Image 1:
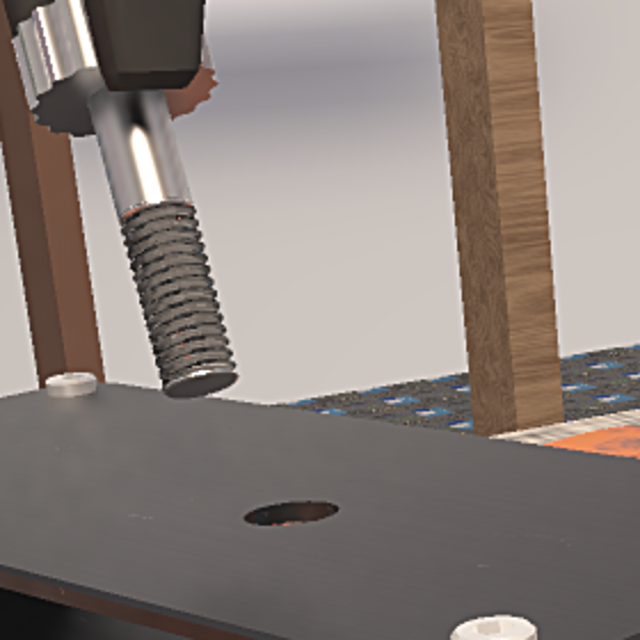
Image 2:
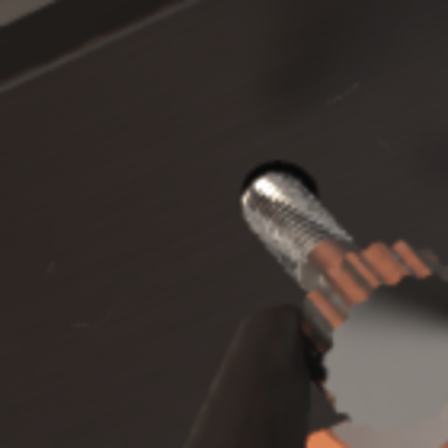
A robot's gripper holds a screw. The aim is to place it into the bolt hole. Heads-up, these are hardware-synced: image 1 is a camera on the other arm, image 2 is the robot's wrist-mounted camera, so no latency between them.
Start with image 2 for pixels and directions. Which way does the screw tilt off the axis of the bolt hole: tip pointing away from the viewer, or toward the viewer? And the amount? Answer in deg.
away, 9°
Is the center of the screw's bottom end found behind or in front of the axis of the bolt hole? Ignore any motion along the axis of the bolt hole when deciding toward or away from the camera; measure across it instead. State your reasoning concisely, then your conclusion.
Image 2: tip at (272, 201), bolt hole at (280, 194)
Image 1: tip at (201, 386), bolt hole at (291, 513)
Let g be the gap along the axis, d the offset away from image 2's camera, and s the offset to the right in image 2
s ≈ -0.6 mm
In image 2 it looks 0.7 mm out along the axis: 0.51 g + 0.86 d = 0.7
In image 1 it looks 10.3 mm out along the axis: 0.97 g + 0.24 s = 10.3
Solving: g = 10.8 mm, d = -5.6 mm
Final answer: in front
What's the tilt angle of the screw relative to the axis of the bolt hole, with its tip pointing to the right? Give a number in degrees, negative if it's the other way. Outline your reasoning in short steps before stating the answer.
Tip at (272, 201)
20 mm back along its center line: (360, 301)
If it were straight, that would be at (250, 324)
The difference has a component of 104.2 px to the right
At about 12.16 px/mm, that's 104.2 / 12.16 = 8.6 mm
Its back end leans asin(8.6 / 20) = 25° that way, so its tip points to the left
Final answer: -25
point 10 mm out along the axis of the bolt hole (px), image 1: (276, 387)
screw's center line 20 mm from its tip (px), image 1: (137, 140)
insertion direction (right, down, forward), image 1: [0.06, 0.95, 0.31]
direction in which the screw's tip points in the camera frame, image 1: [0.27, 0.96, -0.10]
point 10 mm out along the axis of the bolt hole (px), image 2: (271, 249)
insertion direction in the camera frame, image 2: [-0.01, -0.59, 0.81]
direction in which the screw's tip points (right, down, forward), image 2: [-0.45, -0.49, 0.74]
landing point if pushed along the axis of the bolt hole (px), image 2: (282, 143)
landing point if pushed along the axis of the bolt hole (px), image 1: (219, 522)
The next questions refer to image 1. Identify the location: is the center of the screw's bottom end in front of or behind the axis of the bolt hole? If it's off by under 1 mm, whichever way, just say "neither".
neither
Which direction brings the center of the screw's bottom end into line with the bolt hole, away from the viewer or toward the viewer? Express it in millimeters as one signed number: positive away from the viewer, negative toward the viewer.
0.5
